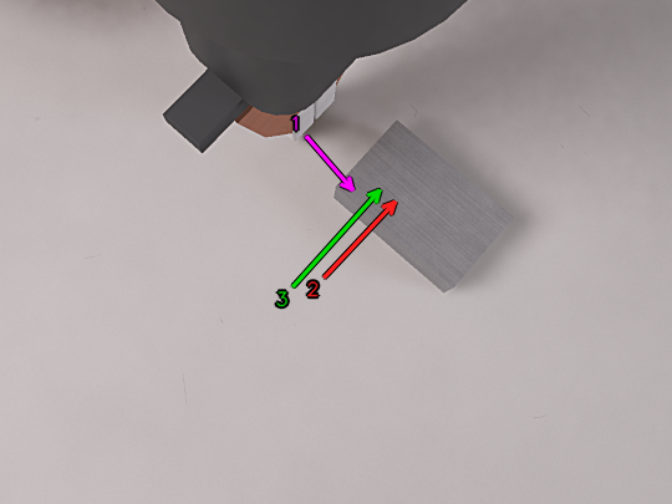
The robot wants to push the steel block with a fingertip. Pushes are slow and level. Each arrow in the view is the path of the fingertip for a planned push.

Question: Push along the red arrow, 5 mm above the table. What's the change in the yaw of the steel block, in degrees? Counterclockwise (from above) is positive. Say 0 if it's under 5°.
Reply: -30
